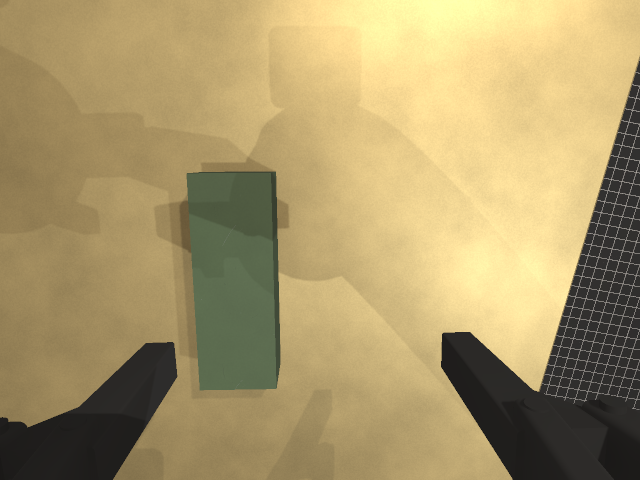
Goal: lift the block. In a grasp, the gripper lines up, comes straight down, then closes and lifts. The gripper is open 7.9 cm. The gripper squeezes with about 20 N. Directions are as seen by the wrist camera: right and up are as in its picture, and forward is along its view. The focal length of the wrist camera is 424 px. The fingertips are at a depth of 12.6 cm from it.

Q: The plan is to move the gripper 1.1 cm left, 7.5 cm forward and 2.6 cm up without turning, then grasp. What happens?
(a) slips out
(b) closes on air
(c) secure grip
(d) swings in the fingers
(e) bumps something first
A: e

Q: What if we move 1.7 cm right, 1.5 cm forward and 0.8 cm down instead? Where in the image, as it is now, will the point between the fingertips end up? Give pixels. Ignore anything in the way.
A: [361, 366]

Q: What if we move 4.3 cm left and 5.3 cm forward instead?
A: [211, 321]
